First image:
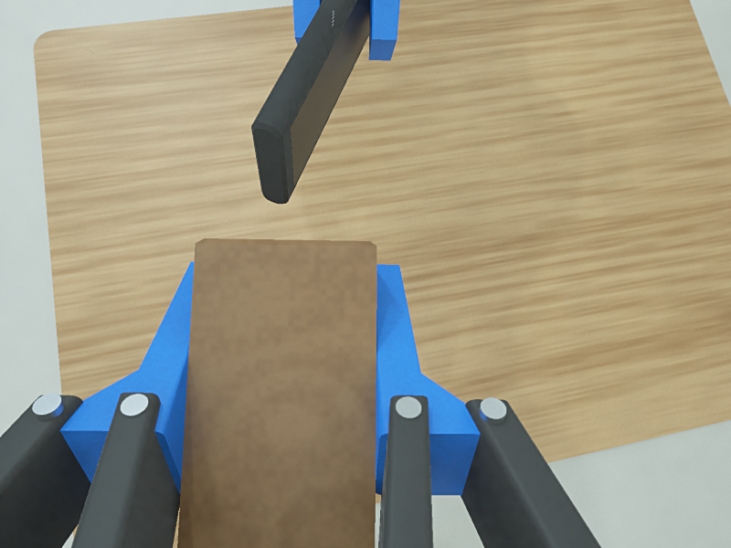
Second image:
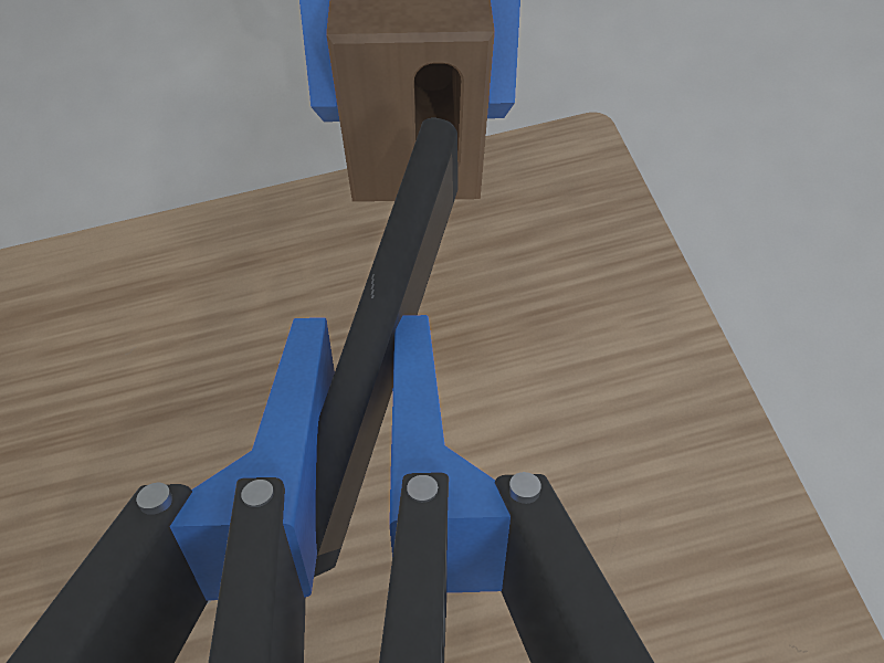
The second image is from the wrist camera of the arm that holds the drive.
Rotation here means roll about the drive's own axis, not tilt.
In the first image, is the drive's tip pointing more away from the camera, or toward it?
Toward
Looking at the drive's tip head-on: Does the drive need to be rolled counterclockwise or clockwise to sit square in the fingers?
Counterclockwise
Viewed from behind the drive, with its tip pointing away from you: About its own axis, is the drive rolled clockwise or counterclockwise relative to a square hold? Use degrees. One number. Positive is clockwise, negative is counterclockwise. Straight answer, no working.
-3
